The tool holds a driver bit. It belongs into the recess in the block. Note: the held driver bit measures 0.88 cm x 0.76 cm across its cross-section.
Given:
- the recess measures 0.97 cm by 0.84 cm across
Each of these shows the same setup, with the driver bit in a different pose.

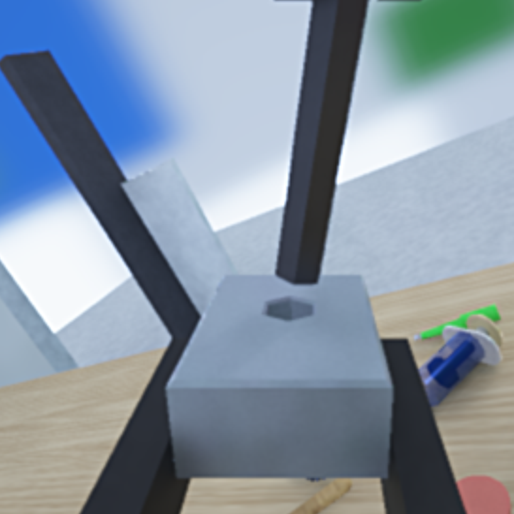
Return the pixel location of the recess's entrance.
(289, 307)
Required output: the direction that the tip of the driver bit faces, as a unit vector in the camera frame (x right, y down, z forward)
[-0.16, 0.91, 0.38]

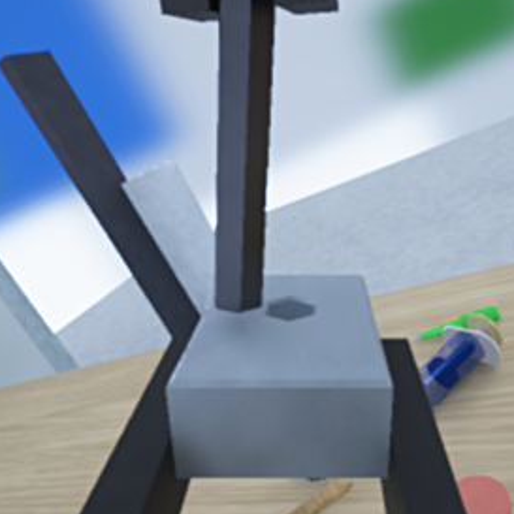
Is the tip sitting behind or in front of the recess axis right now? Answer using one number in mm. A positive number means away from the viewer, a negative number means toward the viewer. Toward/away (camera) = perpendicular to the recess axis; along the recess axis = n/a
-4.5
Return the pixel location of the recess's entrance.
(289, 307)
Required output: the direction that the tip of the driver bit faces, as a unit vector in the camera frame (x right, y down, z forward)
[-0.07, 0.96, 0.26]

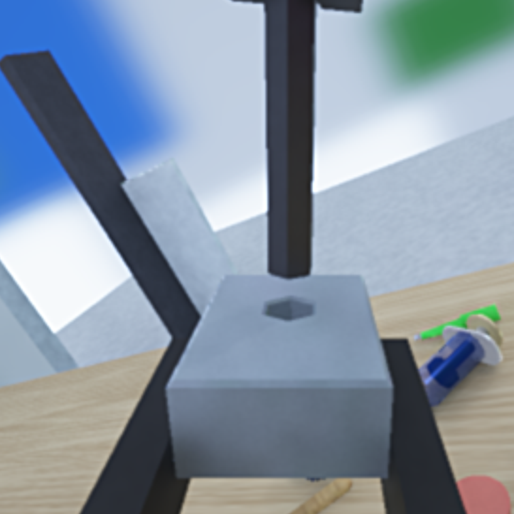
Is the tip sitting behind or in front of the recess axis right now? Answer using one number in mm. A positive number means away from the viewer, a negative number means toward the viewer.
+3.0
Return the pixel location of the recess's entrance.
(289, 307)
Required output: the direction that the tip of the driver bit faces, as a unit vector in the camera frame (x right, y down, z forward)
[-0.02, 0.95, 0.31]

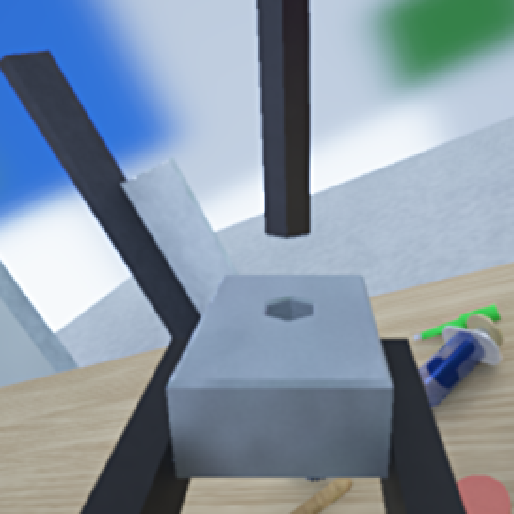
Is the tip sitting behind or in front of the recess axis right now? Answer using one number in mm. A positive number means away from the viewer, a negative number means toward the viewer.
0.0
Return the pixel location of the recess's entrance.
(289, 307)
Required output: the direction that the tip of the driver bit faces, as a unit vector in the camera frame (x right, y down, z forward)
[0.00, 0.95, 0.32]

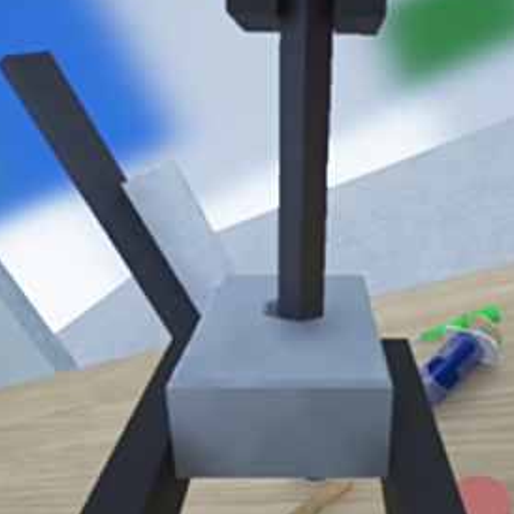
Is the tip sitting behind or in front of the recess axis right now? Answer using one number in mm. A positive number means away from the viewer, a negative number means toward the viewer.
-5.2
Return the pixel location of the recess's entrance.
(289, 307)
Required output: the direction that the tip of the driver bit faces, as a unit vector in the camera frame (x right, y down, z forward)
[-0.03, 0.96, 0.27]

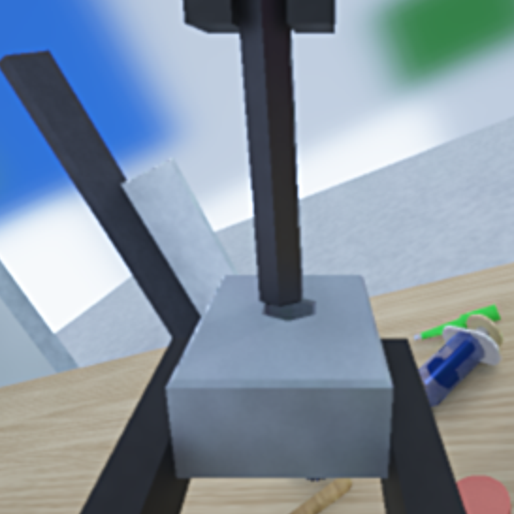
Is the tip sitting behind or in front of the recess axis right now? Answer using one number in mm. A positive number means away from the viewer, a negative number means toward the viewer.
+1.1
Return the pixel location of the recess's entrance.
(289, 307)
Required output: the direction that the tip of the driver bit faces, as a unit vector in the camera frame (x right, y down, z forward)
[0.03, 0.96, 0.29]

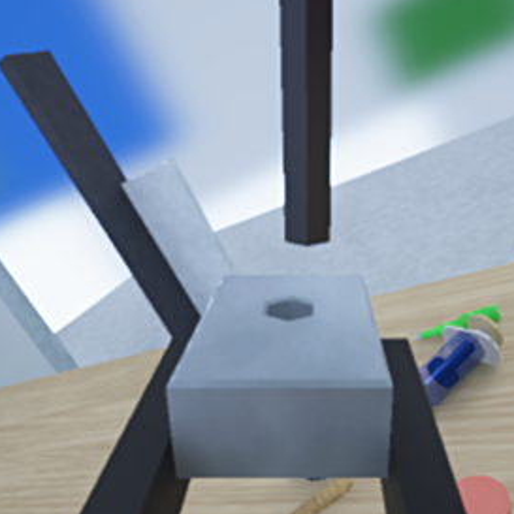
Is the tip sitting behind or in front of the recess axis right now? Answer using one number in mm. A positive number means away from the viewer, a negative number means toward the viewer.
-1.1
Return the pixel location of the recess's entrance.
(289, 307)
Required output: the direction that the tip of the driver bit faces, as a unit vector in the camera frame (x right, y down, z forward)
[0.00, 0.95, 0.32]

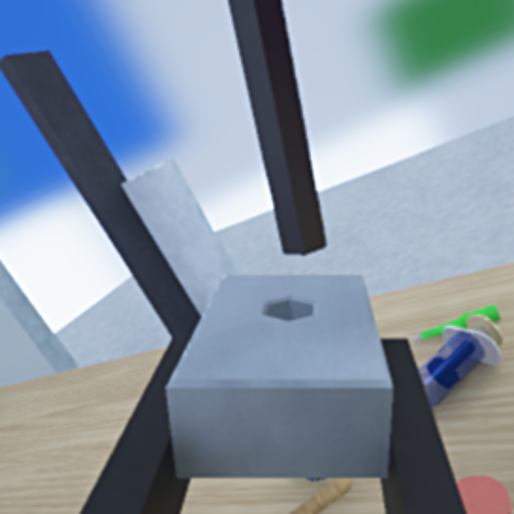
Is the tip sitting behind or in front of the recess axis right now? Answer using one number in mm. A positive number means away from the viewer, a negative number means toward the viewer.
0.0
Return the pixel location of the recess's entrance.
(289, 307)
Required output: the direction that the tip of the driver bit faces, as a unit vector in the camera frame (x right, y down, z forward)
[0.18, 0.93, 0.32]
